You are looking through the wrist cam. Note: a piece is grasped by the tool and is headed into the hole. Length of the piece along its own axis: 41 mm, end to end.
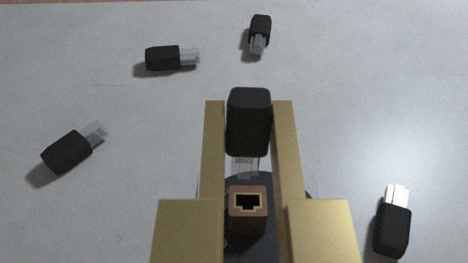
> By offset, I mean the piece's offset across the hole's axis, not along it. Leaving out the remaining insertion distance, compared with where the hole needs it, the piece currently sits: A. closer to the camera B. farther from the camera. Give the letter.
A
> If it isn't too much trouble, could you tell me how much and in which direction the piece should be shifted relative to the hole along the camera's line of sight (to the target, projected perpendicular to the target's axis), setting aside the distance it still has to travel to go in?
12 mm away from the camera
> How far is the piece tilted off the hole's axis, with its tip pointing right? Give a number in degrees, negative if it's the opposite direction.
-1
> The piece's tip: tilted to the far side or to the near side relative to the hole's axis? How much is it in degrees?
1° to the near side
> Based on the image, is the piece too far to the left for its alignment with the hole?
Yes
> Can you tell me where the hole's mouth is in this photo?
(247, 200)
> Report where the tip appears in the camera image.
(244, 169)
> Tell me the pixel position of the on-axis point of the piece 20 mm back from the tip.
(247, 137)
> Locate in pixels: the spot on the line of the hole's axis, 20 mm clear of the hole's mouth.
(249, 176)
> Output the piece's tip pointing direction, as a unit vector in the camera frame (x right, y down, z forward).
[-0.04, 0.71, 0.70]
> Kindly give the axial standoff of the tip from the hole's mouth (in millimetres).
40
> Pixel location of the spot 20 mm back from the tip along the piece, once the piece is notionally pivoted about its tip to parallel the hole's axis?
(245, 137)
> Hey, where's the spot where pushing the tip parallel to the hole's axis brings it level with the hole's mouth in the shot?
(241, 220)
